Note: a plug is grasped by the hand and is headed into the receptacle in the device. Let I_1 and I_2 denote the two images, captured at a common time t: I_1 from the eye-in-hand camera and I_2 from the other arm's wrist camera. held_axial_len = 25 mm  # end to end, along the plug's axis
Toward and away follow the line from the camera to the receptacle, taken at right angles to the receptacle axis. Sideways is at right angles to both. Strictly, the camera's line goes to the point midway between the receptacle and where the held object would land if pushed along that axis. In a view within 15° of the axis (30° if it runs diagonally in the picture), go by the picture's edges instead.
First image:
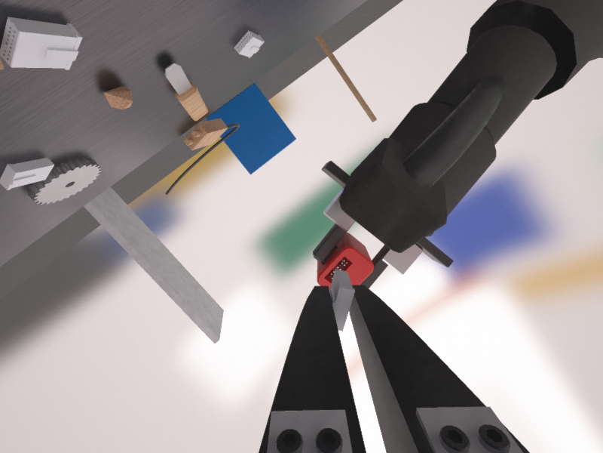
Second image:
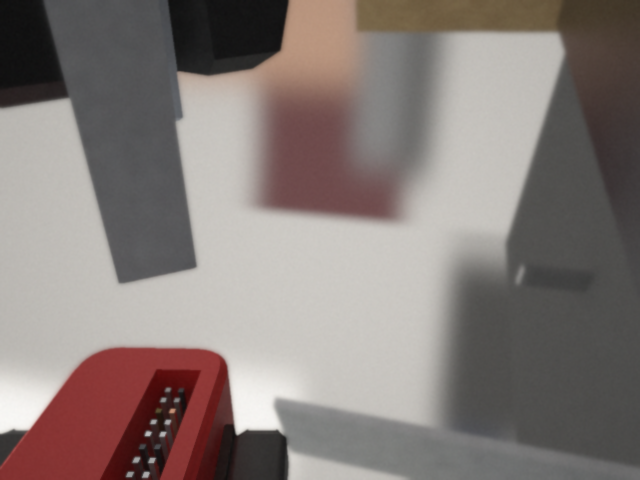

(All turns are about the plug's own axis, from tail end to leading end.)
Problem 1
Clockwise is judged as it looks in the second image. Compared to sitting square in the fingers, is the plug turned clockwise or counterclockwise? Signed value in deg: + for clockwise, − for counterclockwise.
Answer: +15
